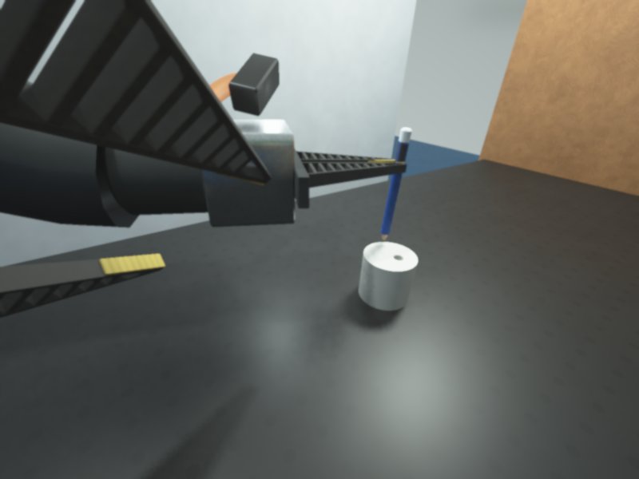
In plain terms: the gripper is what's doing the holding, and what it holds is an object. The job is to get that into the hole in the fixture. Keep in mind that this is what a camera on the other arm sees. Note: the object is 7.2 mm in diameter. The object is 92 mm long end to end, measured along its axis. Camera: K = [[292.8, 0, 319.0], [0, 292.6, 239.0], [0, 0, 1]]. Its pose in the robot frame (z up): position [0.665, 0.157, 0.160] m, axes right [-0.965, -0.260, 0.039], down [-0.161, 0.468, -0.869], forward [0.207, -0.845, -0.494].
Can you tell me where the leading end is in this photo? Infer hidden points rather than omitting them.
(383, 241)
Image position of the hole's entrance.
(398, 257)
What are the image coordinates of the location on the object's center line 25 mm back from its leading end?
(388, 215)
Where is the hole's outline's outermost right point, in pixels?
(403, 258)
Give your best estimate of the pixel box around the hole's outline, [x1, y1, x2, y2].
[393, 254, 403, 260]
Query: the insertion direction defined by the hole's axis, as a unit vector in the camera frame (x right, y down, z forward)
[-0.04, 0.87, 0.49]
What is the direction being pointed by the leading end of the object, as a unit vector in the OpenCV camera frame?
[-0.06, 0.84, 0.54]
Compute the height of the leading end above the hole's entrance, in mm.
0.2
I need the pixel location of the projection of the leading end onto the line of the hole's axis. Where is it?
(398, 257)
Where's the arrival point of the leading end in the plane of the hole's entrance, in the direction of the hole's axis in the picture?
(383, 242)
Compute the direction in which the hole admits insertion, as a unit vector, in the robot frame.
[0.00, 0.00, -1.00]
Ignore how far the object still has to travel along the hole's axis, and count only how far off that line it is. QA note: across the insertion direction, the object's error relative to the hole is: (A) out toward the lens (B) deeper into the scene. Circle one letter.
B
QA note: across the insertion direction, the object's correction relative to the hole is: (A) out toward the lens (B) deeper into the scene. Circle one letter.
A
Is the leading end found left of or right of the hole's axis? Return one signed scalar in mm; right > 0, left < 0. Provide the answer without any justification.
-14.2
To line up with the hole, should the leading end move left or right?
Right
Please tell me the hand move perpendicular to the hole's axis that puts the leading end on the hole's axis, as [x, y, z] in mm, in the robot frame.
[-13.4, 20.6, 0.0]
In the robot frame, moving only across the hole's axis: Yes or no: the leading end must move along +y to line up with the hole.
Yes
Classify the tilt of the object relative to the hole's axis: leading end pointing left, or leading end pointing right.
Left
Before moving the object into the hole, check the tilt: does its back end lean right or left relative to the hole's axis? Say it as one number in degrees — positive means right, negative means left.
2
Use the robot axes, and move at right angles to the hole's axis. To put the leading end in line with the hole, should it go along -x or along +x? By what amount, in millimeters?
13.4 mm -x
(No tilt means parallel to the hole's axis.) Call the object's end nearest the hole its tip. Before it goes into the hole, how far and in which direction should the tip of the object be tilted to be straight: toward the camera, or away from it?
3° toward the camera
